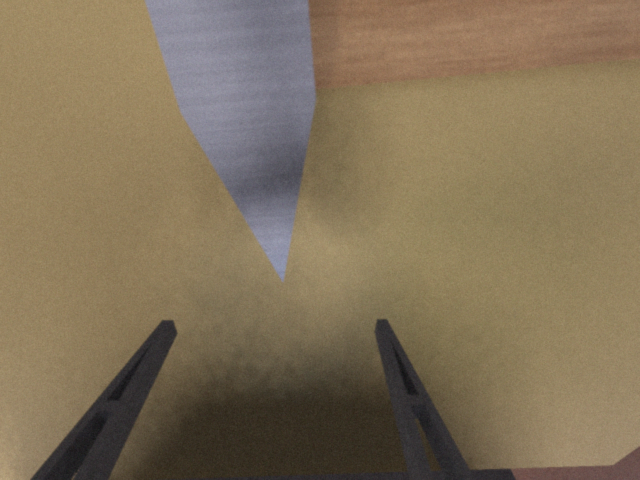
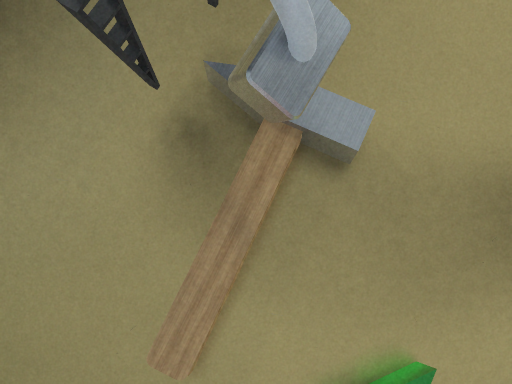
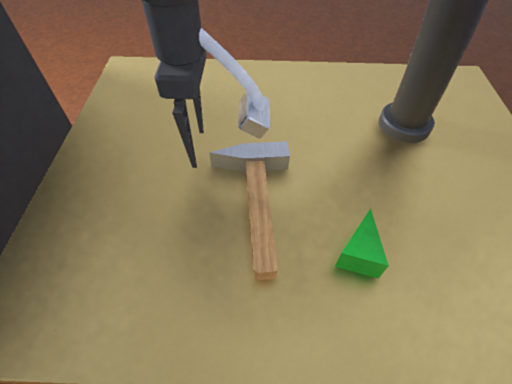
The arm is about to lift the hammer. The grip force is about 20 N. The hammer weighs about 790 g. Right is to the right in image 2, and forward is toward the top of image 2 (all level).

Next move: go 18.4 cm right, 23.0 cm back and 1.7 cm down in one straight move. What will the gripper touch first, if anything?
The hammer
